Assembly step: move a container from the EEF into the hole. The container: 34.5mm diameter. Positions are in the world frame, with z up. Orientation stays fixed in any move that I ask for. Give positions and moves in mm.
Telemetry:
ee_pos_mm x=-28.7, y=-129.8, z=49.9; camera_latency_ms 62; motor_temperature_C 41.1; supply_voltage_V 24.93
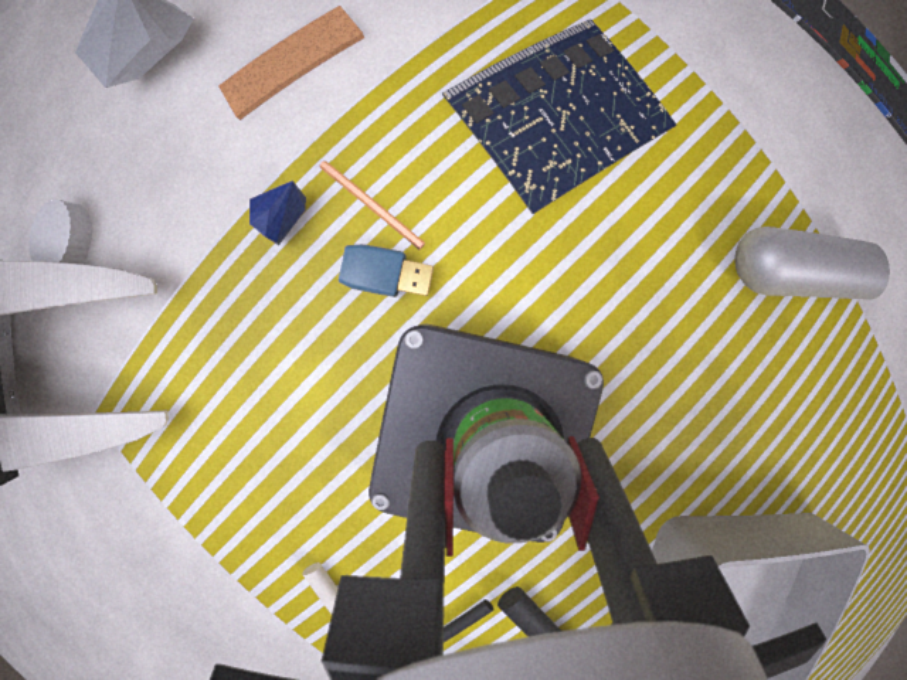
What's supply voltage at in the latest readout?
24.93 V
